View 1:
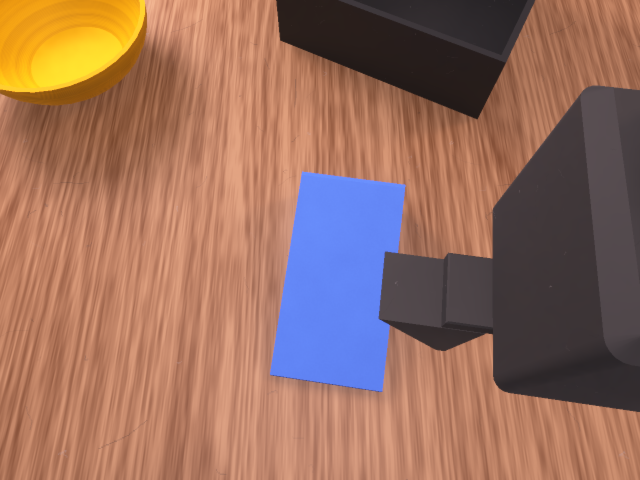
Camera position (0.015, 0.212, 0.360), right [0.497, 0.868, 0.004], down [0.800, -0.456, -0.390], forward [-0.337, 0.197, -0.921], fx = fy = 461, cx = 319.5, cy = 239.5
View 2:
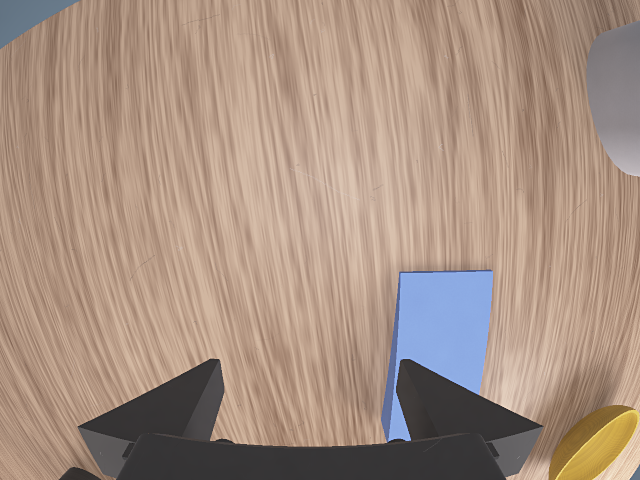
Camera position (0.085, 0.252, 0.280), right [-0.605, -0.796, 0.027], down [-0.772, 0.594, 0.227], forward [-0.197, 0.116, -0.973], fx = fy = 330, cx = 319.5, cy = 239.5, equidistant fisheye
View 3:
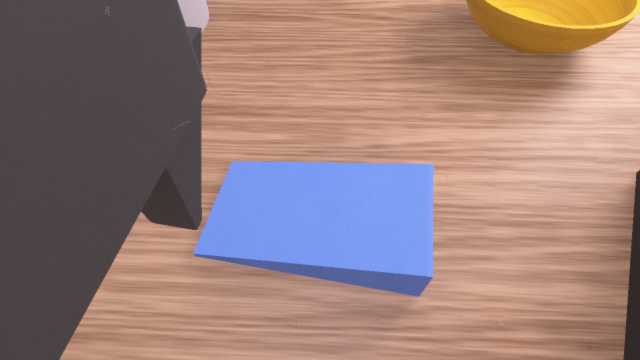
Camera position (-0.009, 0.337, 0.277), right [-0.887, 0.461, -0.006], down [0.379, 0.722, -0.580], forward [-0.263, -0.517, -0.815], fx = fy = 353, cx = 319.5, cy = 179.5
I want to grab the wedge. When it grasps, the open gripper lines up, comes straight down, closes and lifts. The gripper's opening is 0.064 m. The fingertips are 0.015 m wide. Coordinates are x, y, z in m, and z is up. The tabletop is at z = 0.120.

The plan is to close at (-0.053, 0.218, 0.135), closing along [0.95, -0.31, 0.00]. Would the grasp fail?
Yes
